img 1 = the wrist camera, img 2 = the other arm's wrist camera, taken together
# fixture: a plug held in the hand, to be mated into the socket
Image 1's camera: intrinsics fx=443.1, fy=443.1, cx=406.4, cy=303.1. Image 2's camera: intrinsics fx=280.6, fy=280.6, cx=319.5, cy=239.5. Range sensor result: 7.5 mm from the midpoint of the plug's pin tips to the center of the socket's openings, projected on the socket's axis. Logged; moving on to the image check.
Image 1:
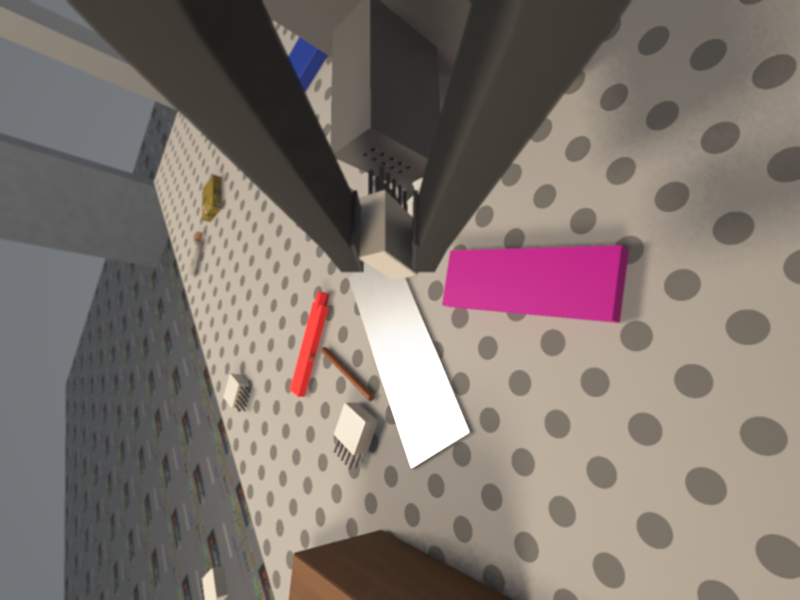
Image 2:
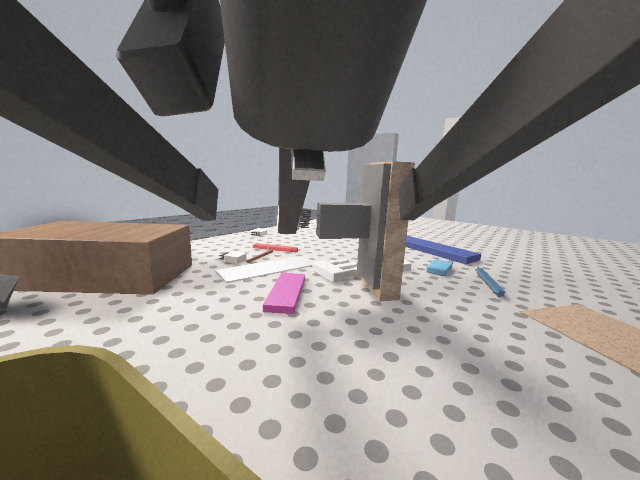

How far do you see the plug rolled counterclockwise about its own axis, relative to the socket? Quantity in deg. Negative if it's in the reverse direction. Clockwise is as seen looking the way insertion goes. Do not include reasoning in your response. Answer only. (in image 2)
-19
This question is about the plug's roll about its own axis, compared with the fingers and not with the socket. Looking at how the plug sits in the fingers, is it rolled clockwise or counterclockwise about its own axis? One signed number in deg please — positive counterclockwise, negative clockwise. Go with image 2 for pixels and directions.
+27
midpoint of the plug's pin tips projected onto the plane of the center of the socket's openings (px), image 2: (318, 219)
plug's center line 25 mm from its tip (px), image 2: (280, 217)
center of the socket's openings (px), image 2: (318, 220)
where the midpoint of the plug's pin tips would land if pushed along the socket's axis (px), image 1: (388, 158)
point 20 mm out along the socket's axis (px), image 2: (294, 219)
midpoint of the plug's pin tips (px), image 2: (309, 219)
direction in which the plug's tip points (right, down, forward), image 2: [0.97, 0.03, 0.24]
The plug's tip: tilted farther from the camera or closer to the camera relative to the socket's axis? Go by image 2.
farther
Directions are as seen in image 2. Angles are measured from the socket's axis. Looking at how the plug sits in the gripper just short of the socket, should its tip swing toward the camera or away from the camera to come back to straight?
Its tip should swing 3° toward the camera.
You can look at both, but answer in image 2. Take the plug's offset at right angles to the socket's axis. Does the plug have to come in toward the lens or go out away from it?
out
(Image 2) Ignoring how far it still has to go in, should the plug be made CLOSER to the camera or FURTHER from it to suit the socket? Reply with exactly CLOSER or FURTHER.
FURTHER
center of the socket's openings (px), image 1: (388, 161)
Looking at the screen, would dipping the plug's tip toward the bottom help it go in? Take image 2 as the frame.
No
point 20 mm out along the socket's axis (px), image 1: (388, 224)
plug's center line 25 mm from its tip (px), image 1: (389, 261)
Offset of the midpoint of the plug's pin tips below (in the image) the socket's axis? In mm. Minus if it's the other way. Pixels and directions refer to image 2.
-1
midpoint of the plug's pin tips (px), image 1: (388, 181)
